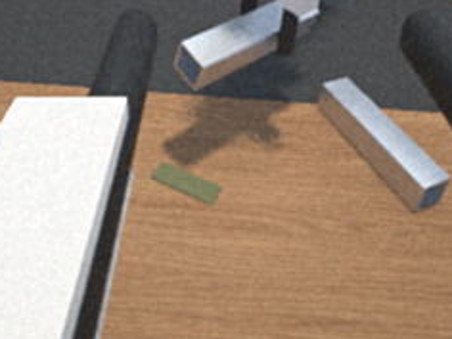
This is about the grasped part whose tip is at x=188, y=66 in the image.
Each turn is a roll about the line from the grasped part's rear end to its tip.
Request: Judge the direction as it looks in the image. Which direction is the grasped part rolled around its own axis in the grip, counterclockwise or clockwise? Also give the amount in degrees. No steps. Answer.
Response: 17° clockwise

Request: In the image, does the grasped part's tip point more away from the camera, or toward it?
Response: Toward
